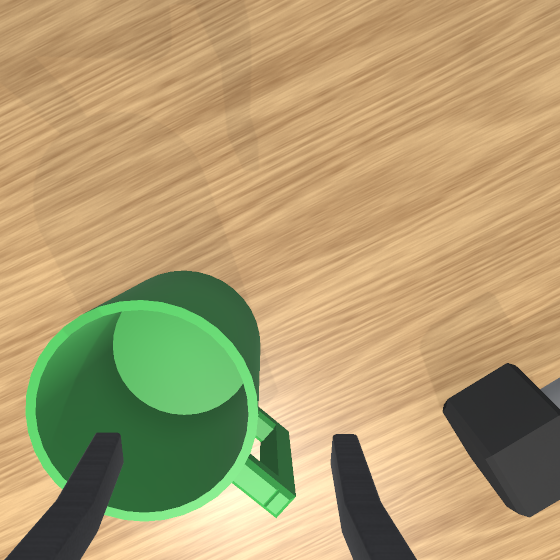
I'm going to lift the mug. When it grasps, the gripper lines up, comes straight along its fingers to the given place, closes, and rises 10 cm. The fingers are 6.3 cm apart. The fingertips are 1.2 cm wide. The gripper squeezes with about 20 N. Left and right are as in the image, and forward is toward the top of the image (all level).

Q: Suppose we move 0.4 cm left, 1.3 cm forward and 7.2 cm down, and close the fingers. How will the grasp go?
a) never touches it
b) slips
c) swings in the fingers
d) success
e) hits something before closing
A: d

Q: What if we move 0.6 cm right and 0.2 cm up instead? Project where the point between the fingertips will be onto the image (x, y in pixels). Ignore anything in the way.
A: [246, 453]

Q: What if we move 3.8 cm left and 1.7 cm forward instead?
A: [98, 397]

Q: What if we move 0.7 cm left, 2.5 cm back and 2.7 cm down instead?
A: [214, 481]

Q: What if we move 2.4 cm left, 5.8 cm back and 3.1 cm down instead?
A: [171, 558]

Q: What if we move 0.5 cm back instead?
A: [228, 465]

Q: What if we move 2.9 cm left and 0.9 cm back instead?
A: [132, 478]

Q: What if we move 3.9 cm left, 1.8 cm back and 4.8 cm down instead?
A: [138, 436]

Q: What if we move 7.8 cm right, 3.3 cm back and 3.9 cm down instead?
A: [434, 480]
